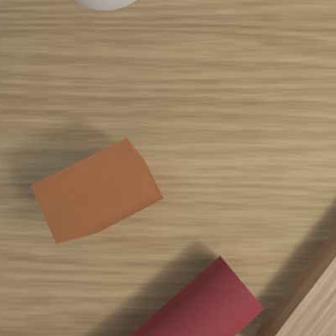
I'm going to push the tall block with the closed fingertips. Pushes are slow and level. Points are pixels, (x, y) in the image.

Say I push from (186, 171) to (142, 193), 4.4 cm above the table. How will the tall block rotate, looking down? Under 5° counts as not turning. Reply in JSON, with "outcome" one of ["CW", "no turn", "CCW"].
{"outcome": "CW"}
